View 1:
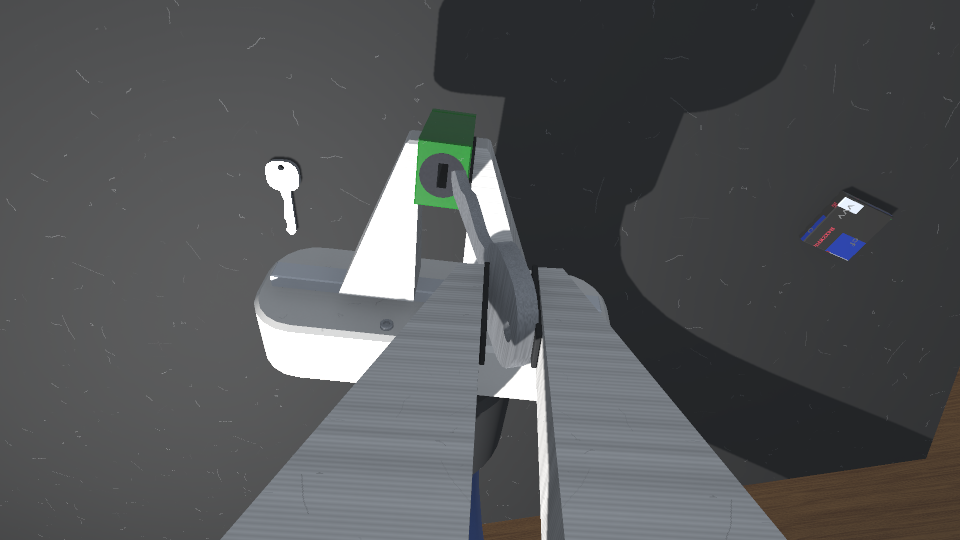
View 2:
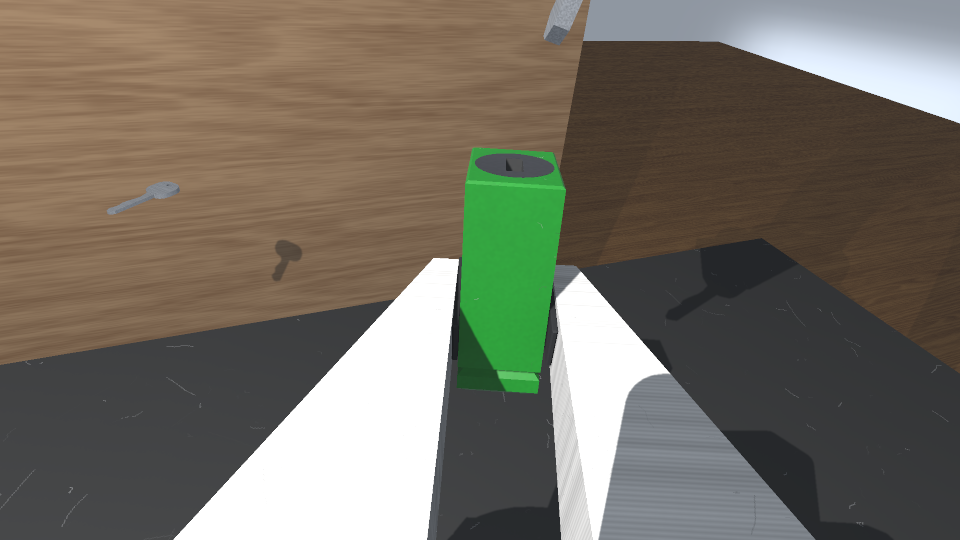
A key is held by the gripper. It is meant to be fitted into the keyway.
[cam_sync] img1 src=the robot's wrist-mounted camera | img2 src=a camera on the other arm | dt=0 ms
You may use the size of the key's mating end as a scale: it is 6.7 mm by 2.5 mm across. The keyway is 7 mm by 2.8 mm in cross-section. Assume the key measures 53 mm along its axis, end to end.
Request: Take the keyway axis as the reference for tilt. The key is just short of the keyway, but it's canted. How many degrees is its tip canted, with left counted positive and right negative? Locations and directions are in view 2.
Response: +17.5°

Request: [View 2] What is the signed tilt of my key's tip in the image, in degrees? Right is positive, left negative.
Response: -17.5°

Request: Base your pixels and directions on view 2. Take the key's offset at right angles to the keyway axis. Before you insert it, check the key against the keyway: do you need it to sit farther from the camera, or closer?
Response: Closer

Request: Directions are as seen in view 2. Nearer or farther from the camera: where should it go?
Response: nearer

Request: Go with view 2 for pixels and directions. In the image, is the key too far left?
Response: No

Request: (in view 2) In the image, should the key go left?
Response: Yes

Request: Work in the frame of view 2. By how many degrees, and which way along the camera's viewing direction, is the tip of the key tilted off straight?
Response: 11.4° away from the camera

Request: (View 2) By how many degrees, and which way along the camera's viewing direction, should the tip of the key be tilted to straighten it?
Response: 11.4° toward the camera

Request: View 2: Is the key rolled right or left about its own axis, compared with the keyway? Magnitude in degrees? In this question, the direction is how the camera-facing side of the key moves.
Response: 3.1° right
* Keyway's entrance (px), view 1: (442,175)
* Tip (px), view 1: (456,175)
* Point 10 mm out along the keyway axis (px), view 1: (439,188)
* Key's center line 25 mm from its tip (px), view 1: (482,240)
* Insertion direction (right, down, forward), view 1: [0.02, -0.48, 0.88]
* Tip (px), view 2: (551,40)
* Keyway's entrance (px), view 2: (514,164)
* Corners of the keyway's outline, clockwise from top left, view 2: (505,158), (522,159), (523,172), (506,171)
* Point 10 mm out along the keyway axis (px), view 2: (520,100)
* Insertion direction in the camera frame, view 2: [-0.05, 0.88, 0.48]
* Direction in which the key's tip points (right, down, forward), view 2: [-0.33, 0.70, 0.63]
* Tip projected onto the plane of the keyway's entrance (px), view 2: (538,154)
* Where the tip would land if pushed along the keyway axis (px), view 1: (460,153)

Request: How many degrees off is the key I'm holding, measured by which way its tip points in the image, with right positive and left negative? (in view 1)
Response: -18.0°
